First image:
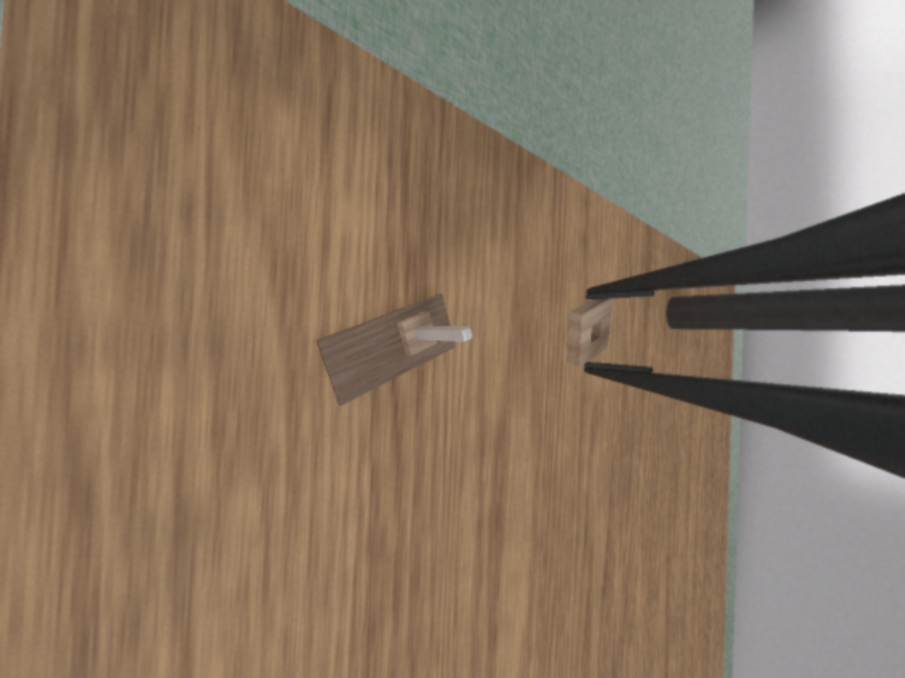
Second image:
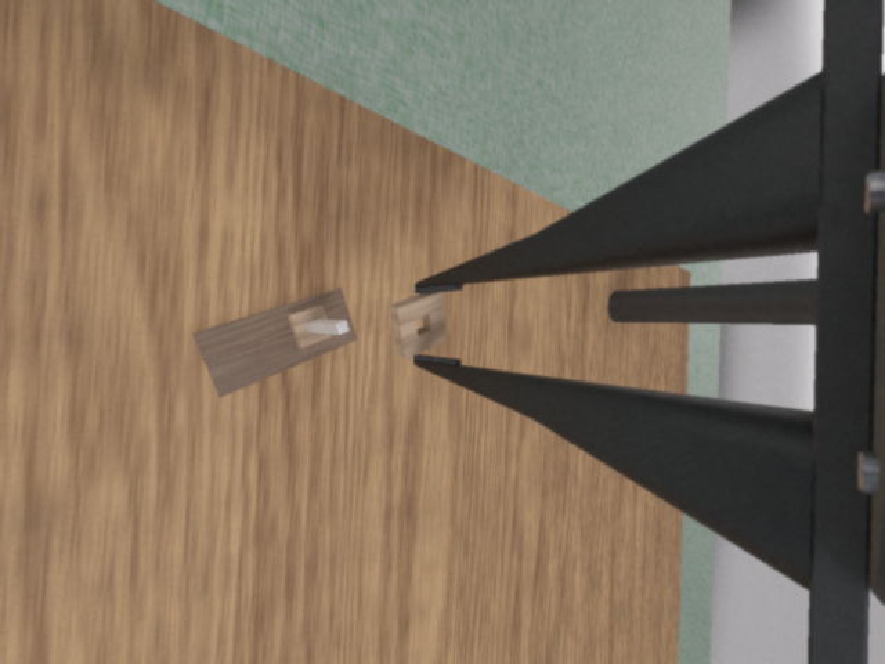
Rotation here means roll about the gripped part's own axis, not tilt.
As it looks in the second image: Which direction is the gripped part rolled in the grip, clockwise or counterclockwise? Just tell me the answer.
counterclockwise
